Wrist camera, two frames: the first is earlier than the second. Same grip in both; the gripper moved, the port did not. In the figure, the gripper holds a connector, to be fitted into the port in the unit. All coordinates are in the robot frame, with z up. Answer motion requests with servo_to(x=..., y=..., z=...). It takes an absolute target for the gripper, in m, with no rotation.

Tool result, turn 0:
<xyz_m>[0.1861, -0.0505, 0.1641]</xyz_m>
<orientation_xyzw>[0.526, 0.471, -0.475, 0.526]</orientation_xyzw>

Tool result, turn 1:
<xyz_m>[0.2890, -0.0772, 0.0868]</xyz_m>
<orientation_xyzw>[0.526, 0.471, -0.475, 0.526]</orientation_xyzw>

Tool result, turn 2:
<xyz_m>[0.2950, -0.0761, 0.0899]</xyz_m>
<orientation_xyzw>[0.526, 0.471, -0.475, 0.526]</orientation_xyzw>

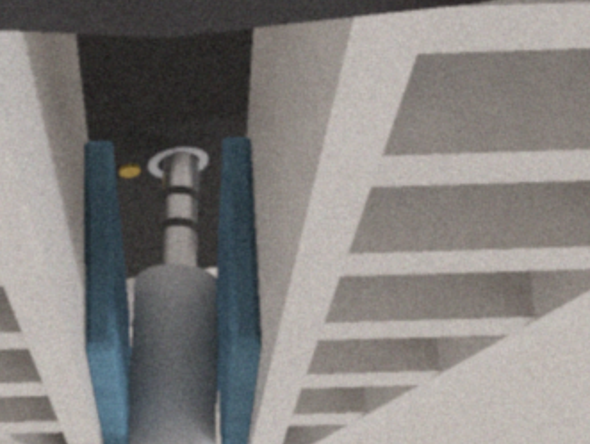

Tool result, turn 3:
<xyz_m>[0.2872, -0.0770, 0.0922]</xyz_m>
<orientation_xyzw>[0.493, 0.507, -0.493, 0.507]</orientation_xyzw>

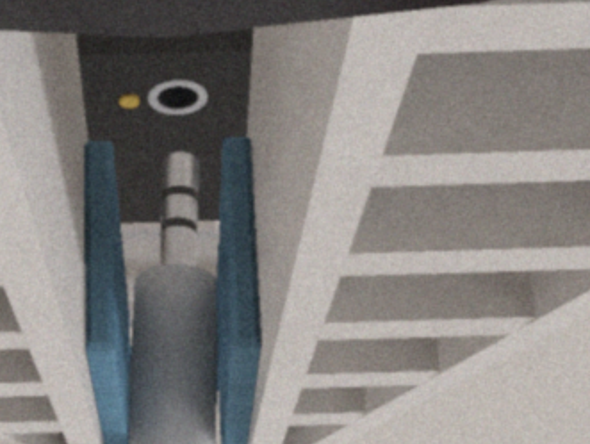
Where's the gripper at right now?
[0.2872, -0.0770, 0.0922]

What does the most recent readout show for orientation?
[0.493, 0.507, -0.493, 0.507]

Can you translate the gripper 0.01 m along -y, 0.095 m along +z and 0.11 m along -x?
servo_to(x=0.1772, y=-0.0870, z=0.1872)
